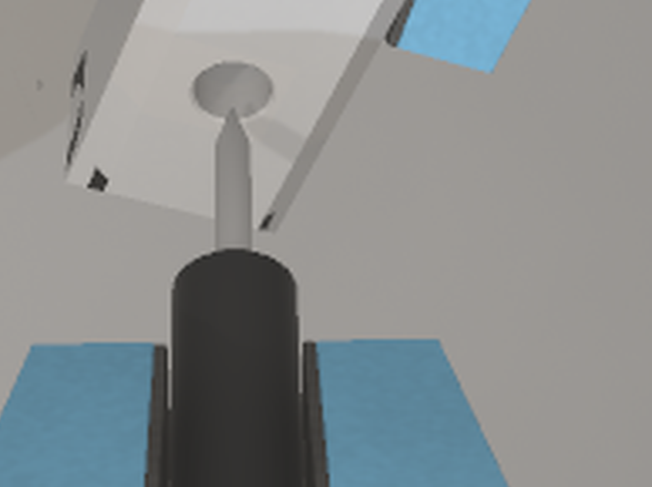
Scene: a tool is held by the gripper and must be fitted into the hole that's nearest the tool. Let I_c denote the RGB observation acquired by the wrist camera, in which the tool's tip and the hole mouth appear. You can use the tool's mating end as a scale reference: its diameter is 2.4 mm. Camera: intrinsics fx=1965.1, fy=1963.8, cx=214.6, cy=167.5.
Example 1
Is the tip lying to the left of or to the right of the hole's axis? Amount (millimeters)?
left, 0.1 mm
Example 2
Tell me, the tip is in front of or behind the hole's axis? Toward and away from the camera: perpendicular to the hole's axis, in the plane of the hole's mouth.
behind
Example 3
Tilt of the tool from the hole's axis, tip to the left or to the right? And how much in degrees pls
0°
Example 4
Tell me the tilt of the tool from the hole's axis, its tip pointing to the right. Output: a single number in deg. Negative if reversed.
0
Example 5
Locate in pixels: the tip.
x=232, y=109
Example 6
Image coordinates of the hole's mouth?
x=232, y=93
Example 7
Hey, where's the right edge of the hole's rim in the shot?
x=271, y=93
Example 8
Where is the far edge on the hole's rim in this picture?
x=233, y=121
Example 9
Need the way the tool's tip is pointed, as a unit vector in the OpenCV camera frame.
[0.00, -0.71, 0.71]
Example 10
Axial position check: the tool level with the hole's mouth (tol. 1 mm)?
yes
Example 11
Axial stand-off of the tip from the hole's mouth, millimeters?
0.2 mm
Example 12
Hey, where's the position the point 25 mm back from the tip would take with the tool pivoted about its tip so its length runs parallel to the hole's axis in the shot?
x=236, y=399
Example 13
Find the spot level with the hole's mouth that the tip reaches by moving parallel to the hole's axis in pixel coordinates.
x=232, y=108
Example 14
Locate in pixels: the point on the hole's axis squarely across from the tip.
x=232, y=95
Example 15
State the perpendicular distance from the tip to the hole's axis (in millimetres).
1.4 mm
